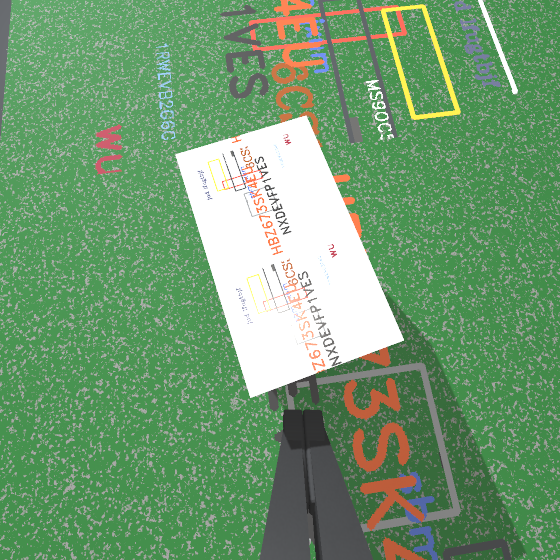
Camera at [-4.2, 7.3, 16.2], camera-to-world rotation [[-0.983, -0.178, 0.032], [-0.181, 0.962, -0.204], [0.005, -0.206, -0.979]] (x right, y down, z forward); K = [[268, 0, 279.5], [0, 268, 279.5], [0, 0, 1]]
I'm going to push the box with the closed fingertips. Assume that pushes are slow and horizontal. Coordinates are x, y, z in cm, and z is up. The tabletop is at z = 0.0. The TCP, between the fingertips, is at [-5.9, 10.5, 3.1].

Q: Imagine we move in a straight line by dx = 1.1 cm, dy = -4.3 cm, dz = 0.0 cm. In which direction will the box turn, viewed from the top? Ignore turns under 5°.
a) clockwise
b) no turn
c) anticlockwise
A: b

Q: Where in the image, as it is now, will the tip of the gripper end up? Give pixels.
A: [294, 317]

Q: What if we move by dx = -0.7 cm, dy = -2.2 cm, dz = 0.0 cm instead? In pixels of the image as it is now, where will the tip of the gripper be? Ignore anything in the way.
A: [324, 368]

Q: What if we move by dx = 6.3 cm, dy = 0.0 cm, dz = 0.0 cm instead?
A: [166, 389]
